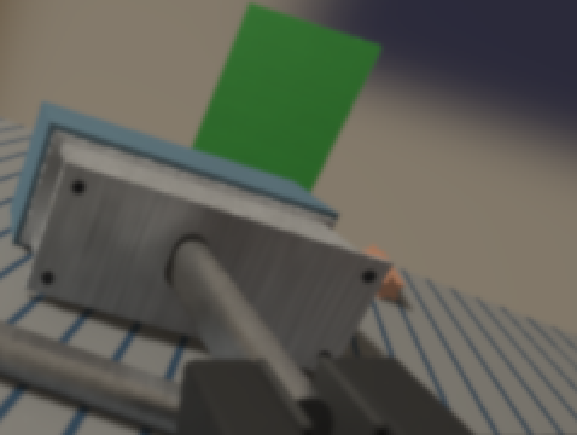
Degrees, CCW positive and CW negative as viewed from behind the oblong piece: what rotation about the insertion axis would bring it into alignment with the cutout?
-17°

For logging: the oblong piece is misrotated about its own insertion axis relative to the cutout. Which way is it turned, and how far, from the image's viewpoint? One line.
counterclockwise 17 degrees
